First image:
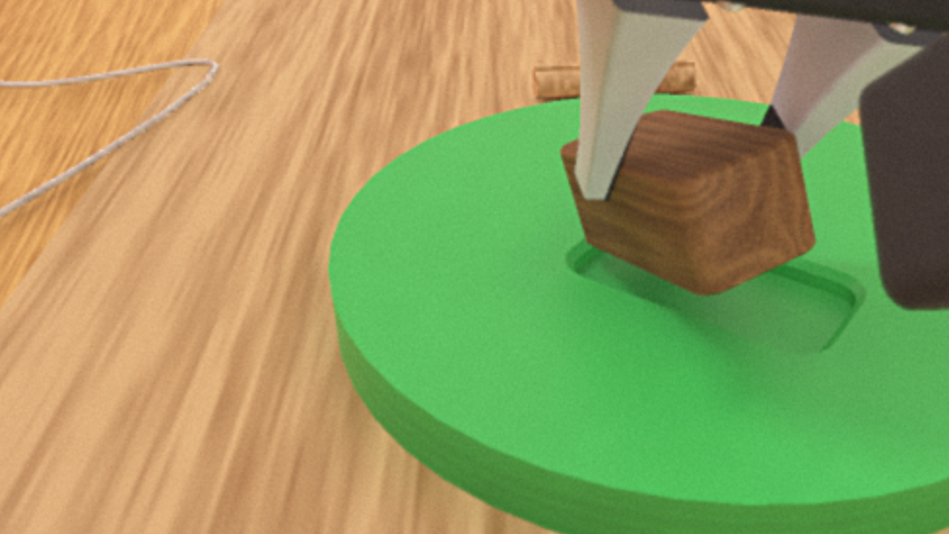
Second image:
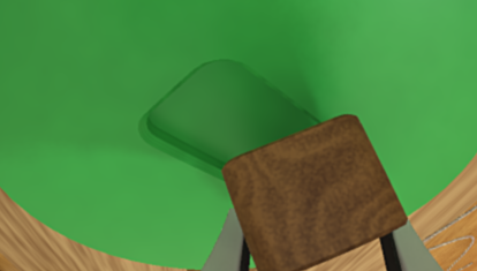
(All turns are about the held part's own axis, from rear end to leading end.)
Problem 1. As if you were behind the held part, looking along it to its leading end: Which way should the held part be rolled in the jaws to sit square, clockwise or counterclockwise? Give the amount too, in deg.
4° clockwise
